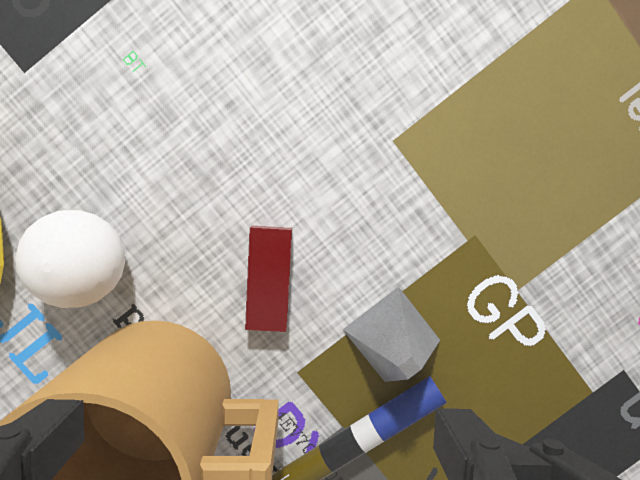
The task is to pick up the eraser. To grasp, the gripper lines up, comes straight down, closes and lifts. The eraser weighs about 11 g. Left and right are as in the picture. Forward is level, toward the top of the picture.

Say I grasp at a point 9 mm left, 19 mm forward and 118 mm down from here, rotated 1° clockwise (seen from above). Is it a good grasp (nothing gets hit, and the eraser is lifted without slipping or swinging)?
No
